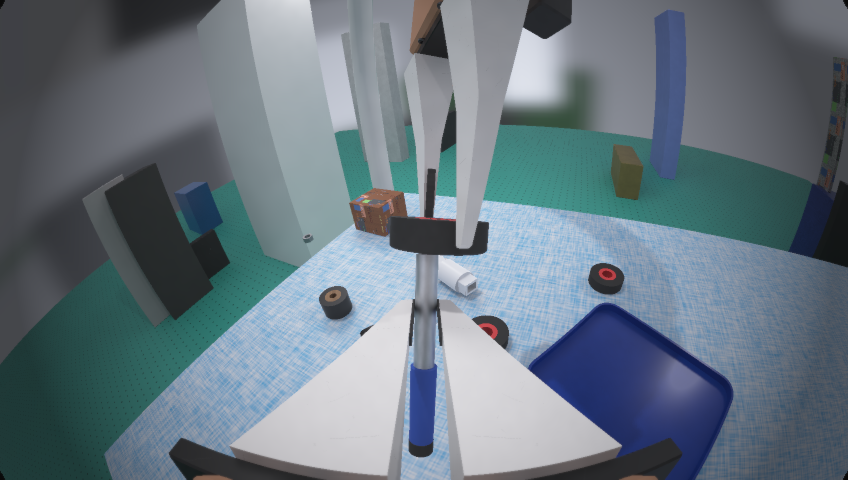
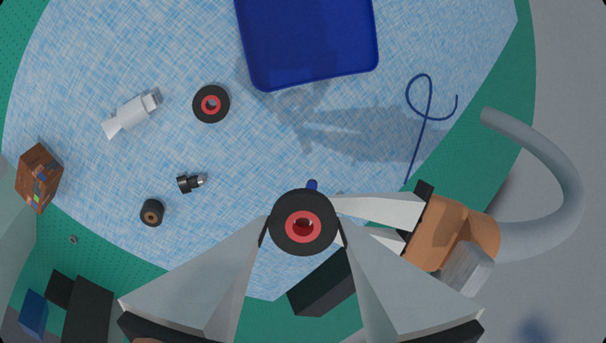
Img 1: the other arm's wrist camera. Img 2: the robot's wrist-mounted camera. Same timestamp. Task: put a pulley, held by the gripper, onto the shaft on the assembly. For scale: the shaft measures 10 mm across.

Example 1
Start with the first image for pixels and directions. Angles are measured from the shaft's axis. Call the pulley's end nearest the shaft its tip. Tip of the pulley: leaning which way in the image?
Left

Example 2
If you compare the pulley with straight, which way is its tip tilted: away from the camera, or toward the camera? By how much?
Away from the camera, 5.1 degrees

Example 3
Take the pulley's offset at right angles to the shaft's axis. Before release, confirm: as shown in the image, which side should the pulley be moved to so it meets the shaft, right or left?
Left

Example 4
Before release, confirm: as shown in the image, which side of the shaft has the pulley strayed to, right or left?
Right

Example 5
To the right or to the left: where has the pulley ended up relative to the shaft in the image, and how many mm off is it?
To the right, 5 mm
